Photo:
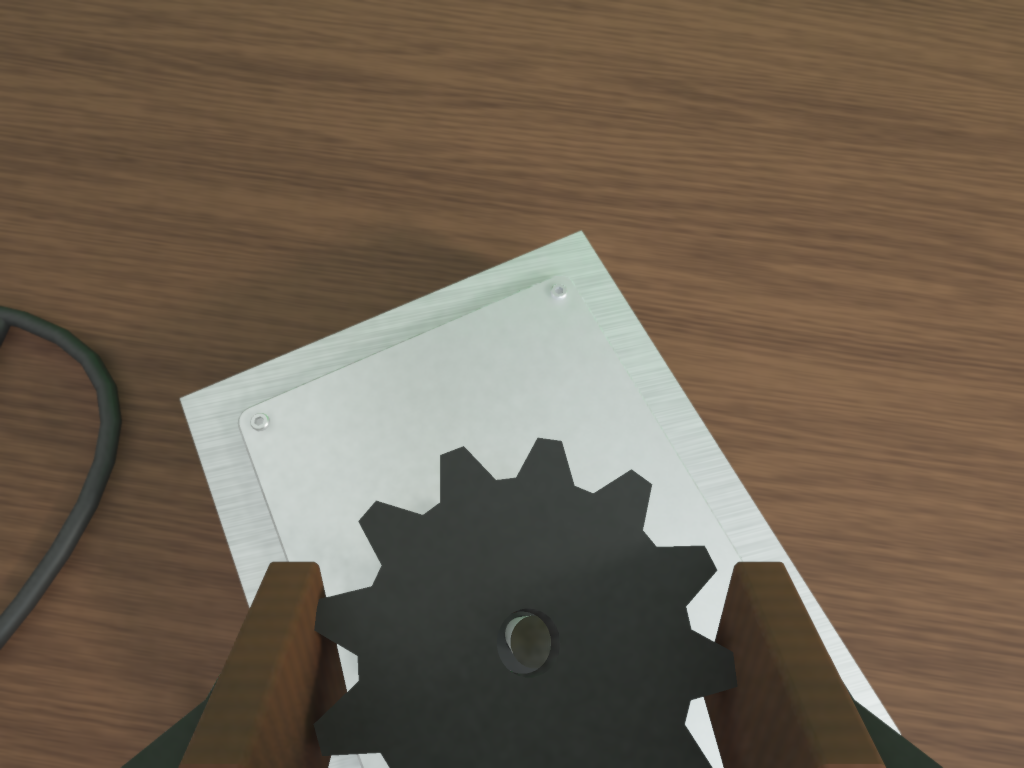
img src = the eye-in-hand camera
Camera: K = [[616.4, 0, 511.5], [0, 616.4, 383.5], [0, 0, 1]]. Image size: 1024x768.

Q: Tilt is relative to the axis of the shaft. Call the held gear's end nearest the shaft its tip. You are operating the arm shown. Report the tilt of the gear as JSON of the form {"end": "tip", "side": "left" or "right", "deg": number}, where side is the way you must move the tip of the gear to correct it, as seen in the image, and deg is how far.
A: {"end": "tip", "side": "right", "deg": 2}
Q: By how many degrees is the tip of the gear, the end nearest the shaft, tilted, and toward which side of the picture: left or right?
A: 2° to the left
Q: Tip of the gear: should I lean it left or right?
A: Right.
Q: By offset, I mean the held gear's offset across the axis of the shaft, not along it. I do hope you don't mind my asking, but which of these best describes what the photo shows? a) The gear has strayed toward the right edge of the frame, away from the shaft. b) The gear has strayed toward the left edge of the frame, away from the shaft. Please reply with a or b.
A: b
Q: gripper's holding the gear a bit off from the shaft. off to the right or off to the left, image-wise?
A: to the left
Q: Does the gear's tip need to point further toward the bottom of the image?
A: No
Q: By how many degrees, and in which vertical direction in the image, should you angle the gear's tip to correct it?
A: 2° up
